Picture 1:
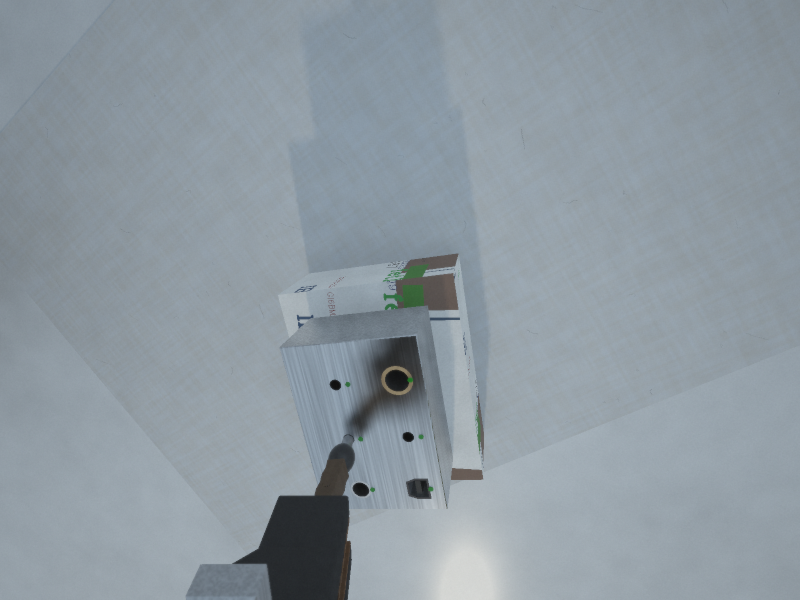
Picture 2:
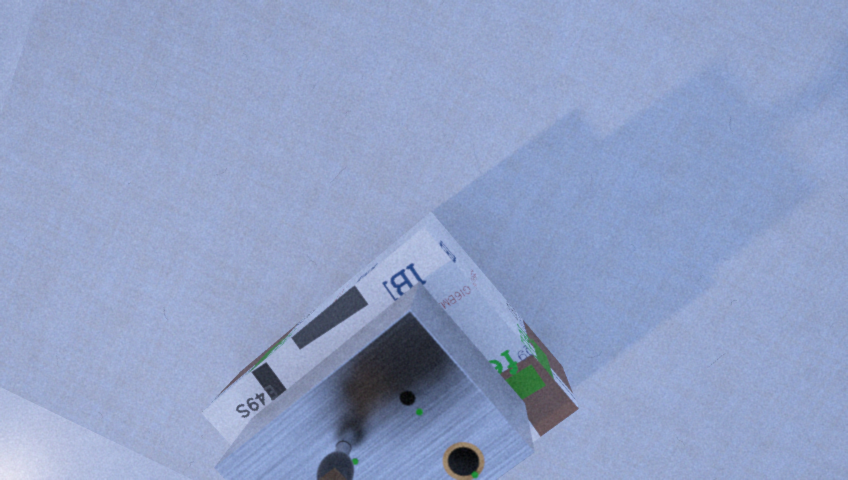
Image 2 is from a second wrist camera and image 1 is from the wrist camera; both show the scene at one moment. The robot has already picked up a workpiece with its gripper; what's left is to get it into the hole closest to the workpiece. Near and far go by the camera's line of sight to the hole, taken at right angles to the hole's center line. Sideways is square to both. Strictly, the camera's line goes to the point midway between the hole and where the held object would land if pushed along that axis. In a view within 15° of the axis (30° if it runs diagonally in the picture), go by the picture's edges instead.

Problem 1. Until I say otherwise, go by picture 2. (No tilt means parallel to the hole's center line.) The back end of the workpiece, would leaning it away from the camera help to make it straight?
No

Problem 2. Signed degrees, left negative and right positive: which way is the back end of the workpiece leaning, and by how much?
+2°

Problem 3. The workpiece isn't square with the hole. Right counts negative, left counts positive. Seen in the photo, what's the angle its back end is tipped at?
-2°
